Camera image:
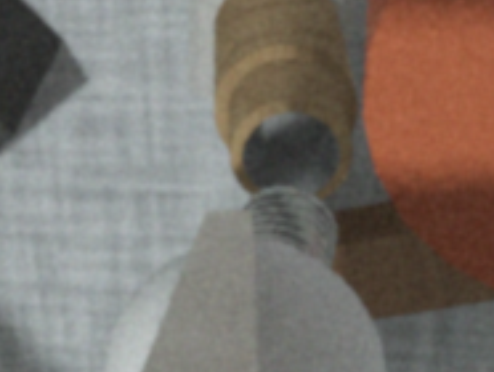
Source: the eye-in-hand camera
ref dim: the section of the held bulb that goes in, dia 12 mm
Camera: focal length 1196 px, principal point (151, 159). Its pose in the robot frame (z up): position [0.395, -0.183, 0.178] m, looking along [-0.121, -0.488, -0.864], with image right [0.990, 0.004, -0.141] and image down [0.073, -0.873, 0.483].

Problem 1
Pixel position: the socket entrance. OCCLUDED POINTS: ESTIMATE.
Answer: (291, 156)
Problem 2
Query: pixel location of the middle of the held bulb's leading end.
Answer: (287, 228)
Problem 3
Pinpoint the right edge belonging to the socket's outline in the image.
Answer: (340, 151)
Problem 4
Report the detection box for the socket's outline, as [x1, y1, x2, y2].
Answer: [241, 112, 340, 198]
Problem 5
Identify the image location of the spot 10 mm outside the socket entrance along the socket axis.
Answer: (295, 196)
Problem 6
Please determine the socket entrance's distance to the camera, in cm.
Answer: 15.6 cm
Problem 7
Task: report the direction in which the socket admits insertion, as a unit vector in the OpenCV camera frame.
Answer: [0.04, -0.49, 0.87]
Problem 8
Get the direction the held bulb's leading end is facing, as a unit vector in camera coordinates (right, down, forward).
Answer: [0.25, -0.48, 0.84]
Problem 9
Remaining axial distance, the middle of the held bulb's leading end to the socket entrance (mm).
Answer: 17.1 mm
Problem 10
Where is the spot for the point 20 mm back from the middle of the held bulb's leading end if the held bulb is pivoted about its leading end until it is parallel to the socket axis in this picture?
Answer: (297, 333)
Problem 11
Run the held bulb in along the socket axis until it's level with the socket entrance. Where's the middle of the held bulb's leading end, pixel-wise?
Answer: (280, 157)
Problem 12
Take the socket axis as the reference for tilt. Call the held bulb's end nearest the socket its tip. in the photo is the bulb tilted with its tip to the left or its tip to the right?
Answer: right
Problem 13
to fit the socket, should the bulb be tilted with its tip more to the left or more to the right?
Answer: left
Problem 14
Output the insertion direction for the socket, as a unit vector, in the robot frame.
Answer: [-0.10, 0.00, -1.00]
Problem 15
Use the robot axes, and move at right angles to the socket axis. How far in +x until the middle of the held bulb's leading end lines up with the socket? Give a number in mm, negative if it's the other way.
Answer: 1.4
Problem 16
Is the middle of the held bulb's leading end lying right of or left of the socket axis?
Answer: Left
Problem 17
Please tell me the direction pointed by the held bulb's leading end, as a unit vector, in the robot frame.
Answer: [0.11, 0.01, -0.99]
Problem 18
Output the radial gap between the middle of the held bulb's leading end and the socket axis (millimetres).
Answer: 1.4 mm
